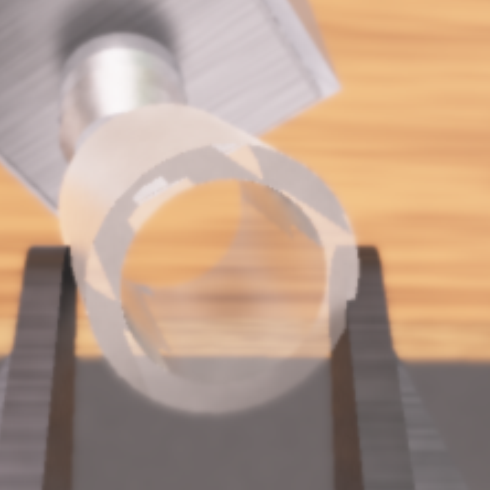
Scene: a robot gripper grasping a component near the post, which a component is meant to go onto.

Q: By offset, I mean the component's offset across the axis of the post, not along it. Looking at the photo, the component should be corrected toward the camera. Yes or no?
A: No

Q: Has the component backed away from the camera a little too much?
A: No

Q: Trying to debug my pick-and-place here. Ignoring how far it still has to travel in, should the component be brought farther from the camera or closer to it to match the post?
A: Farther

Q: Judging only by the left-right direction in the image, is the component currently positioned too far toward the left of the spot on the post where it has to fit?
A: No

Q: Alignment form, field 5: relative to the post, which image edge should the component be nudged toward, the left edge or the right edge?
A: Left edge

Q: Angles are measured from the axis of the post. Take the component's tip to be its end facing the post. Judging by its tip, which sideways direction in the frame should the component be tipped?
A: Right

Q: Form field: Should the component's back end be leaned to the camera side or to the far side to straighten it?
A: The back end should be leaned 27° to the far side.

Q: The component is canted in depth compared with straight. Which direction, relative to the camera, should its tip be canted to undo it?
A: Toward the camera

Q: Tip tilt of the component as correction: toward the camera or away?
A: As correction, the tip should be tilted 27° toward the camera.
